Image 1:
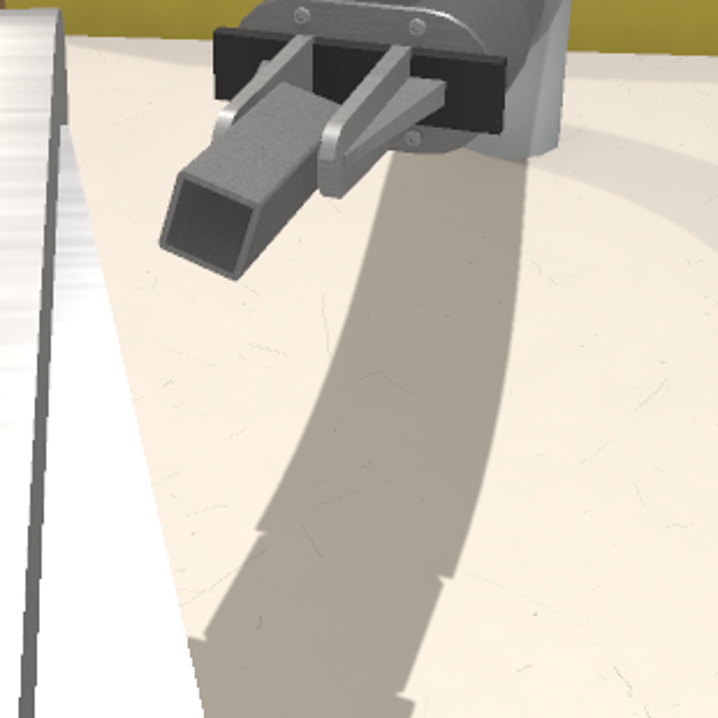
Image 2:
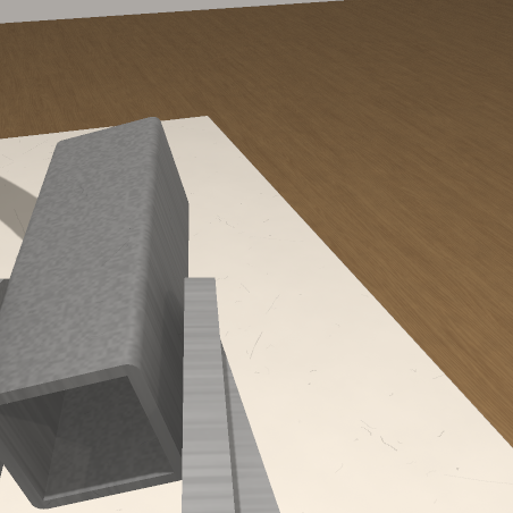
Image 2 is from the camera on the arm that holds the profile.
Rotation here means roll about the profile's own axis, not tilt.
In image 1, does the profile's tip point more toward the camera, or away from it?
toward
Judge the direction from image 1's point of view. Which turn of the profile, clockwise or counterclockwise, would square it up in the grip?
counterclockwise
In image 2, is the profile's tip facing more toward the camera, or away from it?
away
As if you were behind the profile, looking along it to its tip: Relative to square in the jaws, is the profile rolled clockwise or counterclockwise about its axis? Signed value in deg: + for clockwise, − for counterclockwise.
-16
